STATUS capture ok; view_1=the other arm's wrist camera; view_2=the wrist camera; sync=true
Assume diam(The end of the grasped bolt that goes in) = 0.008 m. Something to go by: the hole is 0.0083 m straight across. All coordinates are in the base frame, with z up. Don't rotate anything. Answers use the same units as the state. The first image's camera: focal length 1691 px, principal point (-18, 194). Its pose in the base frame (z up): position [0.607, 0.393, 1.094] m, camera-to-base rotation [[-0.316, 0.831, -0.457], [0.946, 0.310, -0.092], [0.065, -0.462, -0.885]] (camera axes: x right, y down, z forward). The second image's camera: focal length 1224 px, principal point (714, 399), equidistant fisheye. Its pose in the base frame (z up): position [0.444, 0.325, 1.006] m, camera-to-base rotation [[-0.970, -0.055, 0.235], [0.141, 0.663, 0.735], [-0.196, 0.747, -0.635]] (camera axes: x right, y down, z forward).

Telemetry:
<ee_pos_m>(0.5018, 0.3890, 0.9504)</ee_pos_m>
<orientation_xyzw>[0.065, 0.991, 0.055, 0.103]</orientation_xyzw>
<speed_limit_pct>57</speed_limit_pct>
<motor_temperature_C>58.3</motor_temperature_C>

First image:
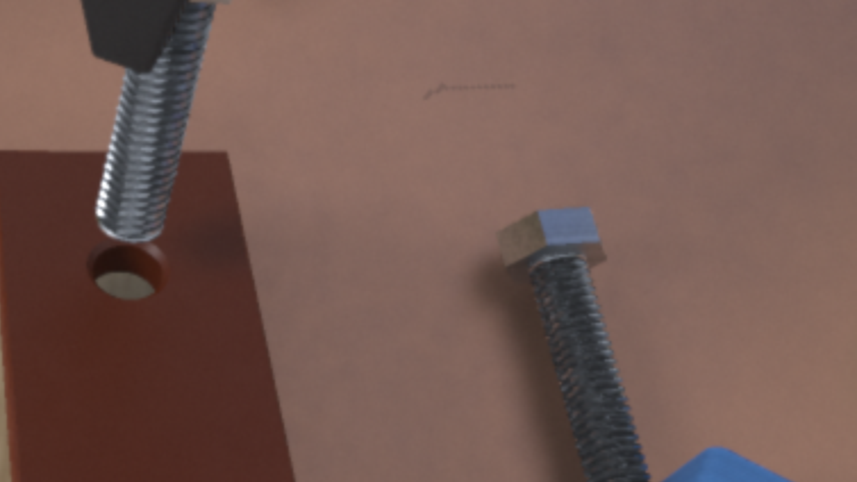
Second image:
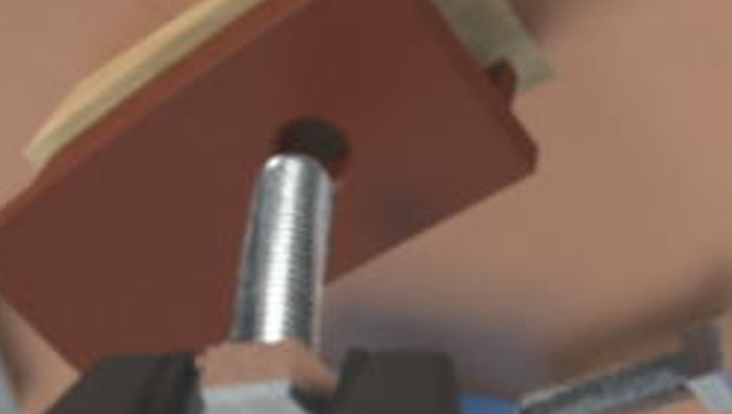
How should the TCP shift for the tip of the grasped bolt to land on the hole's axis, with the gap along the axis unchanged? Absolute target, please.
(0.5019, 0.3899, 0.9505)

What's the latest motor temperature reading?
58.3 C

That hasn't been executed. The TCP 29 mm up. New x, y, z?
(0.5018, 0.3890, 0.9794)
